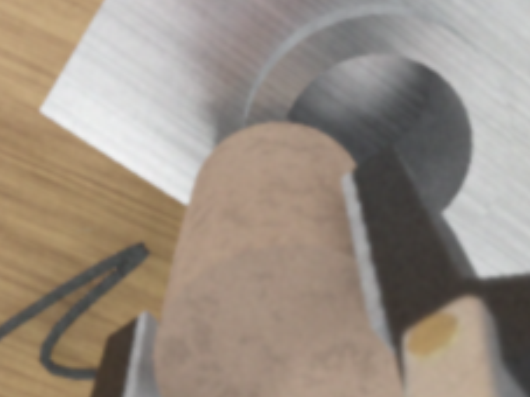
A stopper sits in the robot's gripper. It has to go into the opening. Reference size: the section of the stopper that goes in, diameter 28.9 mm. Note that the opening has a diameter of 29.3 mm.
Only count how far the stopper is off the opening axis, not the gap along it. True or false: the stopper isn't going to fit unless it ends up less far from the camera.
True
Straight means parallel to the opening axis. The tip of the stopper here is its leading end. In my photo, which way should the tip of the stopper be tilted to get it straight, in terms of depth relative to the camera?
Away from the camera
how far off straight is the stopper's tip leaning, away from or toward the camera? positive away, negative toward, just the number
-3.4°
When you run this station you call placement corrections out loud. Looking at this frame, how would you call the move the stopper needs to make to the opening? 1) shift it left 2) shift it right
2
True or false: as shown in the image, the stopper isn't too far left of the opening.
False
